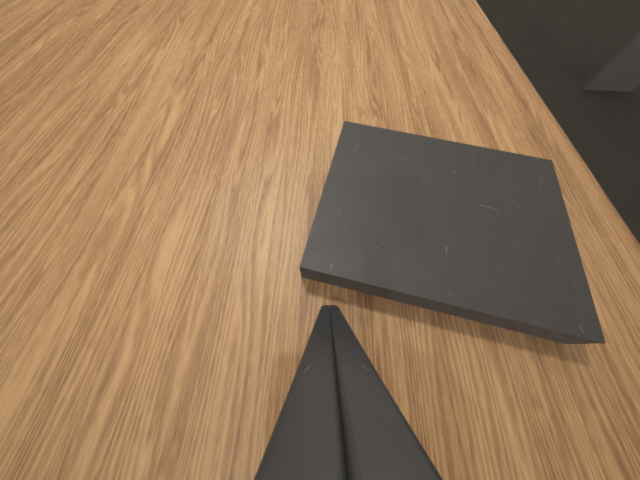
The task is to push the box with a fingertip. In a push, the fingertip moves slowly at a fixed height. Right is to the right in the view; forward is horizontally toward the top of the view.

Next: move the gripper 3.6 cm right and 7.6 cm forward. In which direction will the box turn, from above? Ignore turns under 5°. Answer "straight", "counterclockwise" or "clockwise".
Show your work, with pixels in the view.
The push goes from [329, 308] to [373, 209].
In the view, it goes mostly up.
The center of mass is at [436, 213].
The push's line passes left of the center of mass.
Pushing up, left of the center of mass, turns it clockwise.
Answer: clockwise

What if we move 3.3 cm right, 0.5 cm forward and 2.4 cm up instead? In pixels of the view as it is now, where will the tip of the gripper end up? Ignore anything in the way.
[391, 292]
